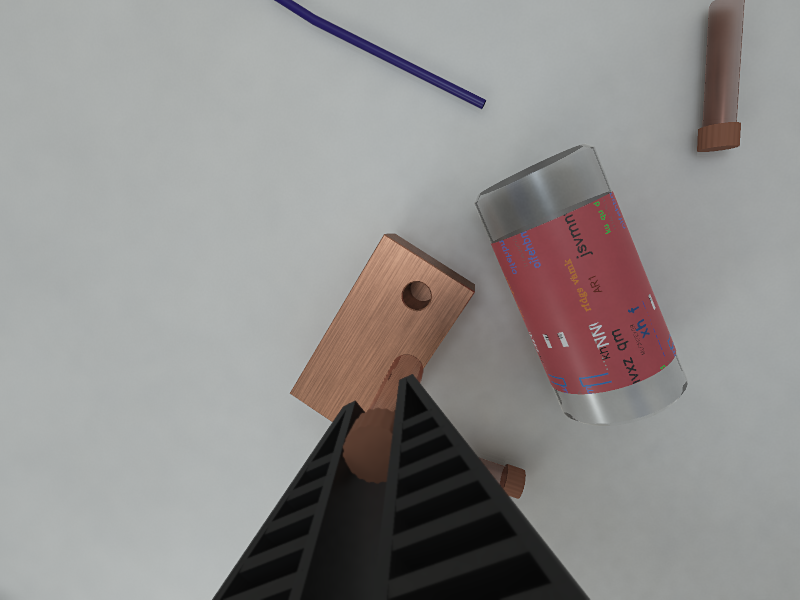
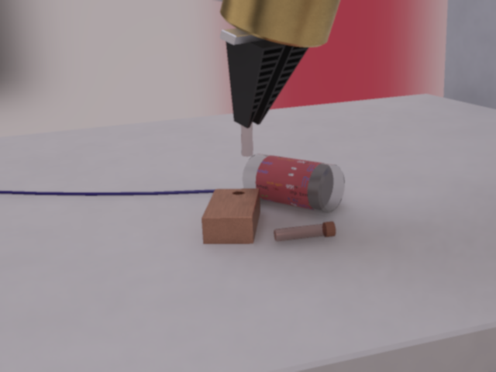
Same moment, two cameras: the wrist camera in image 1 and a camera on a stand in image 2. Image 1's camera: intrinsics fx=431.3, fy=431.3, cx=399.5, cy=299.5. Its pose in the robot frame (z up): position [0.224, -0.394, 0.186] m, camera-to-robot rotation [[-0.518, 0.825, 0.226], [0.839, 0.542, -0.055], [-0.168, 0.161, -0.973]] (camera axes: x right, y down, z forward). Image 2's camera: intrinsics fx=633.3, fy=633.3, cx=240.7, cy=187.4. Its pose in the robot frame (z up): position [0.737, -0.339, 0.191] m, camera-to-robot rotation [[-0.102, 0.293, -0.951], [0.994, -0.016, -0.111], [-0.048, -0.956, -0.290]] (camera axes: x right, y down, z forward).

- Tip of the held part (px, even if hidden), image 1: x=407, y=368
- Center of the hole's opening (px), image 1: x=416, y=296
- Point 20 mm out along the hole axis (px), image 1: x=407, y=306
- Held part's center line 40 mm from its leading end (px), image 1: x=378, y=442
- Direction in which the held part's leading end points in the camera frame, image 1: [0.15, -0.19, 0.97]
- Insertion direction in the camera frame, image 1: [0.17, -0.16, 0.97]
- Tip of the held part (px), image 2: x=247, y=155
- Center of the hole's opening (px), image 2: x=238, y=192
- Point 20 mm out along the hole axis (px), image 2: x=237, y=168
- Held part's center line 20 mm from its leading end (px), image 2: x=246, y=129
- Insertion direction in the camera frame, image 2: [0.05, 0.96, 0.29]
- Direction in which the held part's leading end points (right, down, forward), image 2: [0.02, 0.95, 0.31]
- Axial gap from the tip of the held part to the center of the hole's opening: 33.8 mm
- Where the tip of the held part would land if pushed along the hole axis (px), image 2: x=249, y=197
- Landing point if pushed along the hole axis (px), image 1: x=422, y=338
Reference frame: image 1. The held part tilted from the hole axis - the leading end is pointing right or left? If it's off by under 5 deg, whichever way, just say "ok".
ok
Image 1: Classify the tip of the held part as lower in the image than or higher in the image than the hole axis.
Lower
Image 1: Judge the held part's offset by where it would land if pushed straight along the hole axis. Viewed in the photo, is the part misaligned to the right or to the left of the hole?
Right
